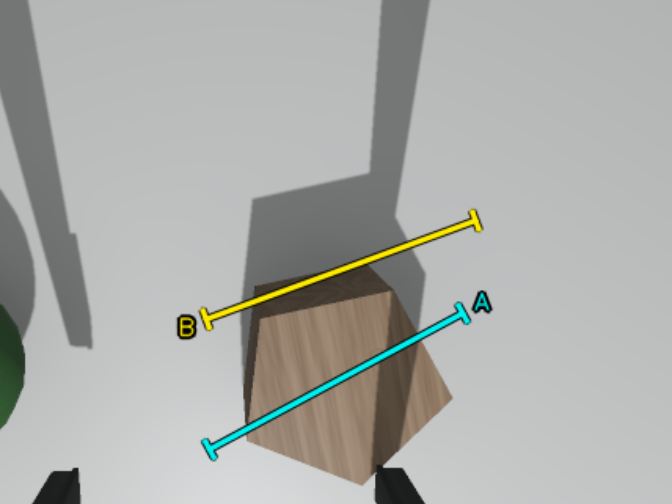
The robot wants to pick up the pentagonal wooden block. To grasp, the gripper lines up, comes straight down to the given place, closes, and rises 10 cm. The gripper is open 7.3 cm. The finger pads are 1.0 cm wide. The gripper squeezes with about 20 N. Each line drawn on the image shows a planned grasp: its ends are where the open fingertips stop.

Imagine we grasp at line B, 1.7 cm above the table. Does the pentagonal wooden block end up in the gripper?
No
